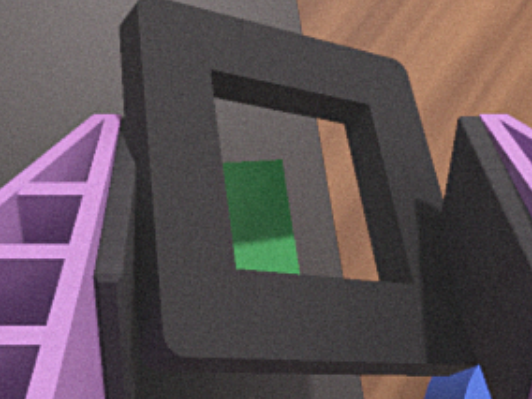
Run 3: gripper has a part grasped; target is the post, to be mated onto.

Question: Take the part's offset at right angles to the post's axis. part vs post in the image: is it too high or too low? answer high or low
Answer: high

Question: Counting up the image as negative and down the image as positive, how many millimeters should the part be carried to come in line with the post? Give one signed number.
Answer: +1.0 mm

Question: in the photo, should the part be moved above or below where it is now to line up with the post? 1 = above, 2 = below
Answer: 2

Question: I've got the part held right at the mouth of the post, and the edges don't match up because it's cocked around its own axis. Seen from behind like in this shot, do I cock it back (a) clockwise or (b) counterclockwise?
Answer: b

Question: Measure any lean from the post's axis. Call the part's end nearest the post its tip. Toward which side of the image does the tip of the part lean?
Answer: Left

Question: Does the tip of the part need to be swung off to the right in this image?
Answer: Yes.

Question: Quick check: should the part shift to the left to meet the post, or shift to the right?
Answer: It should shift to the left.

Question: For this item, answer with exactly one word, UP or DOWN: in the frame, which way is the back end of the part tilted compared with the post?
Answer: UP

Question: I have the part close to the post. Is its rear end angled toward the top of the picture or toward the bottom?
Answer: Top
